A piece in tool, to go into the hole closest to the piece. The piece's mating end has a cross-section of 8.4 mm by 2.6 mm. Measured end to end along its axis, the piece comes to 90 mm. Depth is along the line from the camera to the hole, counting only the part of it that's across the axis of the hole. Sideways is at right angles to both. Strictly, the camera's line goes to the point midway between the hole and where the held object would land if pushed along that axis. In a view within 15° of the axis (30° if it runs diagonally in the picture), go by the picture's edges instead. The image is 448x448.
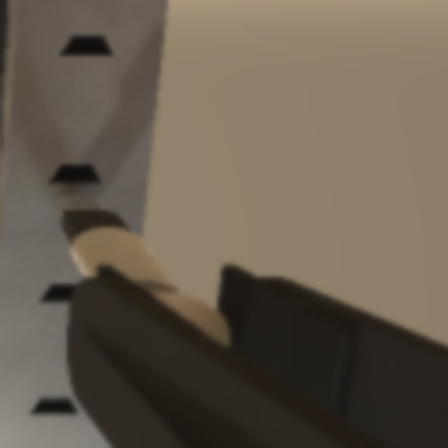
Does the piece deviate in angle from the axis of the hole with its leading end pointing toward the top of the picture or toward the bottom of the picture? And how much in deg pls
6° up
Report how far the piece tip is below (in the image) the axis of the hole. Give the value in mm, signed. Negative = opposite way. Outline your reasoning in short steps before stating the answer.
Leading end at (75, 199), hole at (75, 173)
Gap along the axis ≈ 0.8 mm
Pushed straight in, it lands at (74, 199)
Its miss has a component of 23.4 px toward the bottom of the picture
Scale that way ≈ 5.35 px/mm
Offset = 23.4 / 5.35 = 4.4 mm
Answer: +4.4
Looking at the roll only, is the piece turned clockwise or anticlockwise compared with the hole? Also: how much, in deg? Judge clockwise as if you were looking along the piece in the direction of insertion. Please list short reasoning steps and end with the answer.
Across its leading end, its midline runs from (53, 199) to (97, 200)
Matched to the hole, that would run from (53, 199) to (97, 200)
So it's rolled about 0°
Answer: 0°
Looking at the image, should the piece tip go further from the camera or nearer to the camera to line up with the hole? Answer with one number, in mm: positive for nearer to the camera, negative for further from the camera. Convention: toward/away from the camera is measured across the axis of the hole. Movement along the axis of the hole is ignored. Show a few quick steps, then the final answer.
Leading end at (75, 199), hole at (75, 173)
Gap along the axis ≈ 0.8 mm
Pushed straight in, it lands at (74, 199)
Its miss has a component of 12.3 px further from the camera
Scale that way ≈ 4.97 px/mm
Offset = 12.3 / 4.97 = 2.5 mm
Answer: +2.5
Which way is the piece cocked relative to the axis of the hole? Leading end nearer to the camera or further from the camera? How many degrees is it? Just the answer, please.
7° further
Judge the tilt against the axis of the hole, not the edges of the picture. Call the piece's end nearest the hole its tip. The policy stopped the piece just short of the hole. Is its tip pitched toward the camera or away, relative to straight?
Its tip is pitched away from the camera.
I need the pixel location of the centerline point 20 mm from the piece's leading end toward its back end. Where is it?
(91, 224)
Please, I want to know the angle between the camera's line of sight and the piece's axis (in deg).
15
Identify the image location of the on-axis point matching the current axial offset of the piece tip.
(77, 174)
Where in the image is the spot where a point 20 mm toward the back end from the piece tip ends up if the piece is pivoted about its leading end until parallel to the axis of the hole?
(110, 220)
